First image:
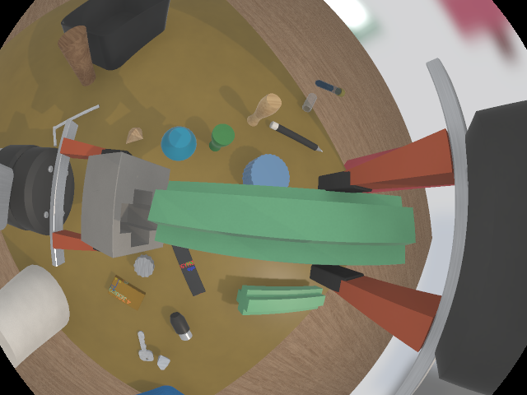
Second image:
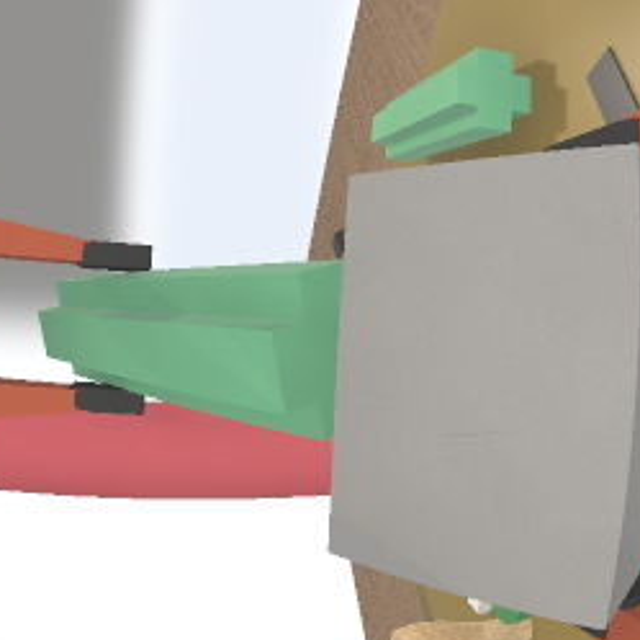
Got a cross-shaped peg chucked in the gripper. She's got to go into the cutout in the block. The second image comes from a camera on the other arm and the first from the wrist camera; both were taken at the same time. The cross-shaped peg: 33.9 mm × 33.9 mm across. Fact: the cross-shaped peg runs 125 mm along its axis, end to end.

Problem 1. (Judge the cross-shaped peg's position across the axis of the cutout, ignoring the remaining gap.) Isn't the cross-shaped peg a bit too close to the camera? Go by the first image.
No
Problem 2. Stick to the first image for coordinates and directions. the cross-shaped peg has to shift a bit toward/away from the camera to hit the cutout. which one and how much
toward, 1.9 mm
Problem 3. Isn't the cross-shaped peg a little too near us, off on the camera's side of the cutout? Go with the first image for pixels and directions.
No
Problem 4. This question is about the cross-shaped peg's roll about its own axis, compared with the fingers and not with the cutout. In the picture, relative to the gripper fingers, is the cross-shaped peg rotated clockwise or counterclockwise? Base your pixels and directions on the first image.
It's rotated clockwise.
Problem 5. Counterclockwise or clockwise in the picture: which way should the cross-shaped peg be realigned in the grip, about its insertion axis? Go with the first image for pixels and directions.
counterclockwise
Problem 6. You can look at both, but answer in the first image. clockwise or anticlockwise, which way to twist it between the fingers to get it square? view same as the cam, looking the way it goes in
anticlockwise
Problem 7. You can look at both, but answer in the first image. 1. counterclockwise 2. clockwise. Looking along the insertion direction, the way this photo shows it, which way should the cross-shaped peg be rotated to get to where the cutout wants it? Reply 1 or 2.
1
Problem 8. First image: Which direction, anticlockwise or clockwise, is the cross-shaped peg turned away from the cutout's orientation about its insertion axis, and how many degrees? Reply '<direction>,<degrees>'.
clockwise,16
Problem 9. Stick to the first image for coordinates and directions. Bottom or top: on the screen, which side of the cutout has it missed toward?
top
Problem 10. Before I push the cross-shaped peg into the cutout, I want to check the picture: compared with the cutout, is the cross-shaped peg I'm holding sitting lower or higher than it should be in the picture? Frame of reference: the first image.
higher
